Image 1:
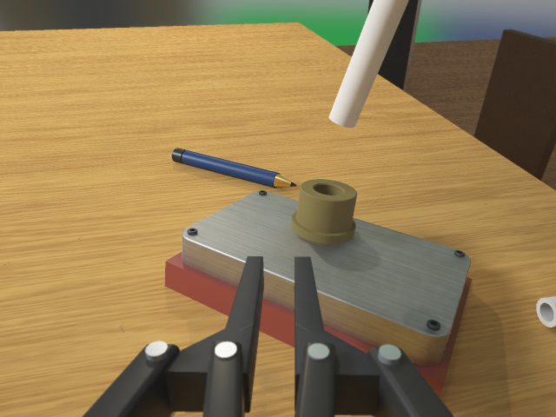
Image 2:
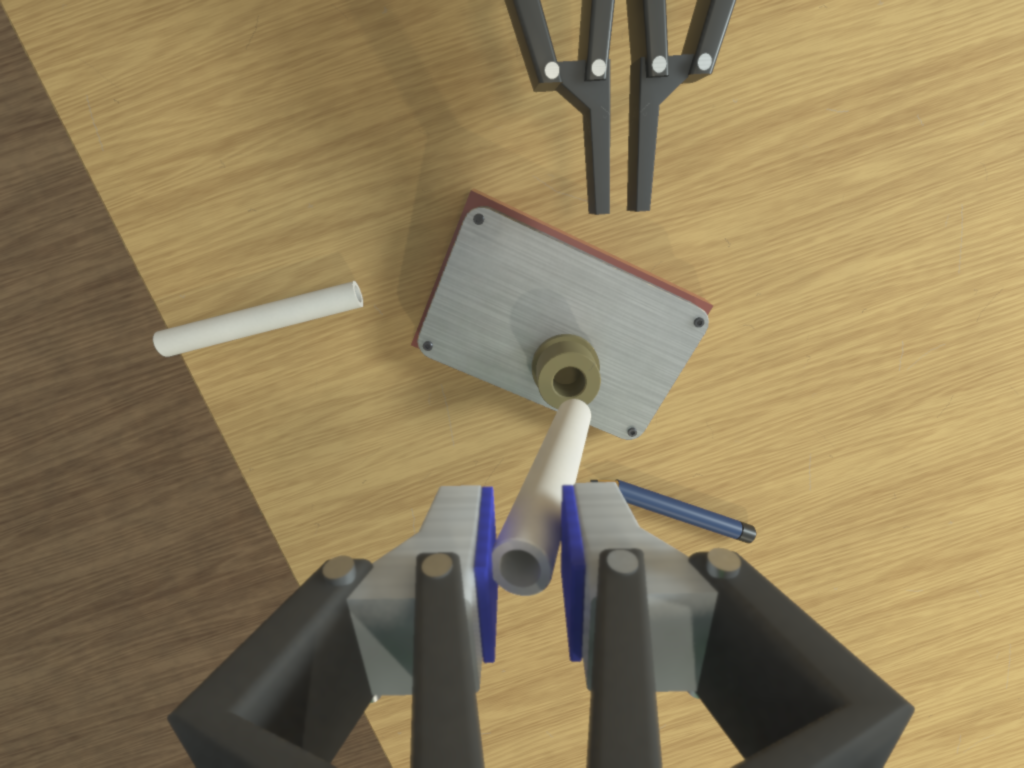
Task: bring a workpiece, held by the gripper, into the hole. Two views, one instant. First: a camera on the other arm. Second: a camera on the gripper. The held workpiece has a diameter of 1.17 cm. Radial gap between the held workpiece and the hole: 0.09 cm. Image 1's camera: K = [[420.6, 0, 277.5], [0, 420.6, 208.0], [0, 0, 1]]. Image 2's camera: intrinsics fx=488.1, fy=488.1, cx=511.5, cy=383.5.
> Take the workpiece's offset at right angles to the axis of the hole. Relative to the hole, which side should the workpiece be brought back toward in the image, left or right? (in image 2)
Right
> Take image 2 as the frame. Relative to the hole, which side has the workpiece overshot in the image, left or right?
Left
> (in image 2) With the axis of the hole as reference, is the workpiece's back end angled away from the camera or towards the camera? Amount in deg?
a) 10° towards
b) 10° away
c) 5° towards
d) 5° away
a
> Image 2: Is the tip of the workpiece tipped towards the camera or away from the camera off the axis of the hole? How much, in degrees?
10° away
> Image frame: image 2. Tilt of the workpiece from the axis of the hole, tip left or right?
Right
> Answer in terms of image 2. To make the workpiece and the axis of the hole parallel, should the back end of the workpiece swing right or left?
Right
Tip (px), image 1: (342, 121)
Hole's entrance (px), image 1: (328, 189)
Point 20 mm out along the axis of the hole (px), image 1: (335, 146)
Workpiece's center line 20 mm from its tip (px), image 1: (360, 75)
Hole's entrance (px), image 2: (569, 382)
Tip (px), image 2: (574, 415)
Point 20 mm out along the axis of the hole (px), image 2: (574, 402)
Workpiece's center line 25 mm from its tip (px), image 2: (565, 439)
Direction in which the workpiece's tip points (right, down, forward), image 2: [0.23, -0.24, 0.94]
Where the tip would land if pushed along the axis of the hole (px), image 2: (566, 382)
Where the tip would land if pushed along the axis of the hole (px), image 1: (331, 189)
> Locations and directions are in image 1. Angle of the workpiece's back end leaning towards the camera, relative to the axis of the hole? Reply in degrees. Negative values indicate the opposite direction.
7
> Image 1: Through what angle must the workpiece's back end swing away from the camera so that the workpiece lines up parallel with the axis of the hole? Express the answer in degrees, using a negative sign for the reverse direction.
7
